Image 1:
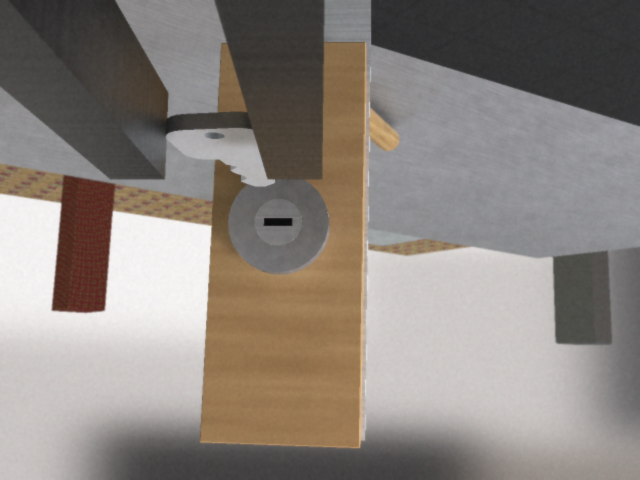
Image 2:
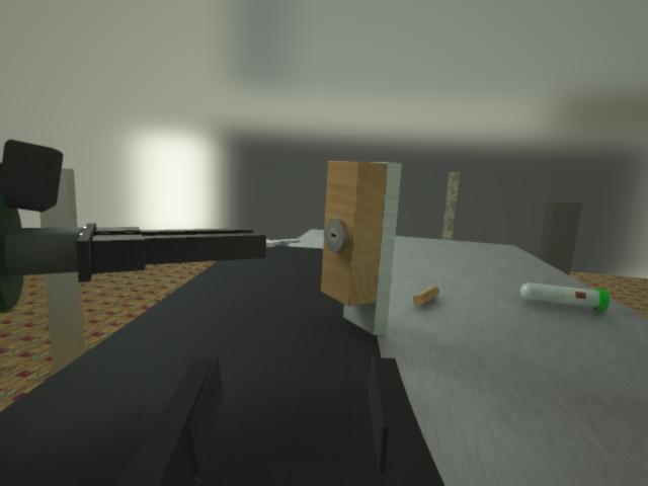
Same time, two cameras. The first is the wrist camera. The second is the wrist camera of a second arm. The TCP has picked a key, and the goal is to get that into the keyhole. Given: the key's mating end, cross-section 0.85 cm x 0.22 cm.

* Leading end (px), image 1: (260, 182)
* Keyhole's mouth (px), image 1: (278, 222)
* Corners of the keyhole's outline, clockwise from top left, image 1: (263, 217), (292, 218), (292, 226), (263, 225)
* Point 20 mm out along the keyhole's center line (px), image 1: (268, 207)
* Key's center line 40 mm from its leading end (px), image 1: (217, 131)
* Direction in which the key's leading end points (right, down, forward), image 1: [0.13, 0.17, 0.98]
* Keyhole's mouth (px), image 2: (333, 235)
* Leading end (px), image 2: (299, 240)
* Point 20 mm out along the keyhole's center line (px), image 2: (314, 236)
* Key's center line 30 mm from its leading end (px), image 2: (268, 242)
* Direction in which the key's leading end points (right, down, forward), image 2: [0.81, -0.06, 0.58]
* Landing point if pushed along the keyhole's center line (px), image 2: (333, 238)
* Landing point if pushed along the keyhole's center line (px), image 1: (278, 211)

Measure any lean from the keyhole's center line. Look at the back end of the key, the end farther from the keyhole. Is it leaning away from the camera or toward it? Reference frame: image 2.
Toward it

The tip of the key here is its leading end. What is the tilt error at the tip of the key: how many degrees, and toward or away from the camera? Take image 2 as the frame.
3° away from the camera

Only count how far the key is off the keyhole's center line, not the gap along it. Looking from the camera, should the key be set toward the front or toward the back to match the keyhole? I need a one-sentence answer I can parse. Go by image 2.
It should be set toward the front.

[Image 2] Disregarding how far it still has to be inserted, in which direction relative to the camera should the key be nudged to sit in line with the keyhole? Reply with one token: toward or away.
toward

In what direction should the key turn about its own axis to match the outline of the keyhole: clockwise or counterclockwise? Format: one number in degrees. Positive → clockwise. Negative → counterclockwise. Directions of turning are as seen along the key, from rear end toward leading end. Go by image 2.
1
